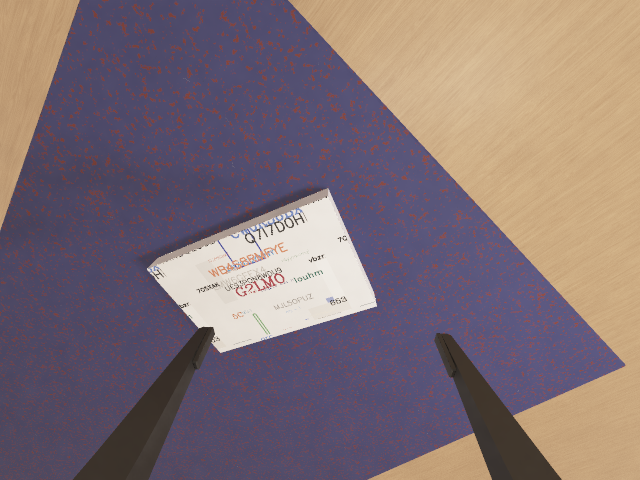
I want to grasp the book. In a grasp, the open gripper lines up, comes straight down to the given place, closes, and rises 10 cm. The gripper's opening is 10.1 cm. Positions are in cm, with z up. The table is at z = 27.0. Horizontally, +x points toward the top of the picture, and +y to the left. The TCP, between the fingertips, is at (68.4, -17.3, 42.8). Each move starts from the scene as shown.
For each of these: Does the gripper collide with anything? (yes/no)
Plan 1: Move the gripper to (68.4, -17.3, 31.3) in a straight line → no
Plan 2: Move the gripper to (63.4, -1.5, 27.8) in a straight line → yes
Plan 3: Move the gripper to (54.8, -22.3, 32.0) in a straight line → no
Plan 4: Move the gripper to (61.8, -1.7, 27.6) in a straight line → yes
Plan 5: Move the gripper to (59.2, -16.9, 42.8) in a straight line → no
